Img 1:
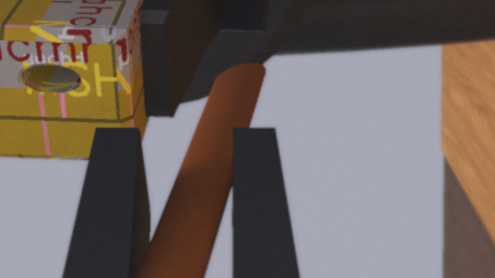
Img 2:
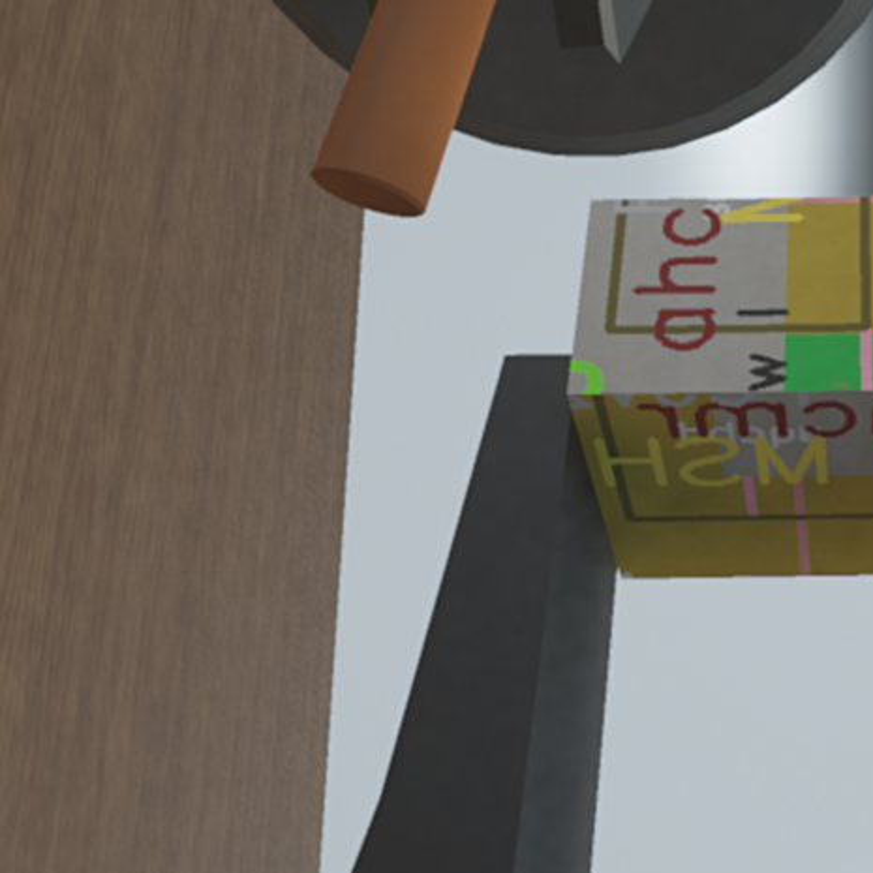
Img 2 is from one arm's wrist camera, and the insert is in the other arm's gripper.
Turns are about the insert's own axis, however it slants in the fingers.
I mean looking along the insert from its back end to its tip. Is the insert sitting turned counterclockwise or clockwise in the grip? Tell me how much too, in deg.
Counterclockwise, 24°
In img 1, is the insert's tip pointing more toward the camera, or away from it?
Away
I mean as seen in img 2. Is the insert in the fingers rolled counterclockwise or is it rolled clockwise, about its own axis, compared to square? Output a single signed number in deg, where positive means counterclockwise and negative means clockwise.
-24
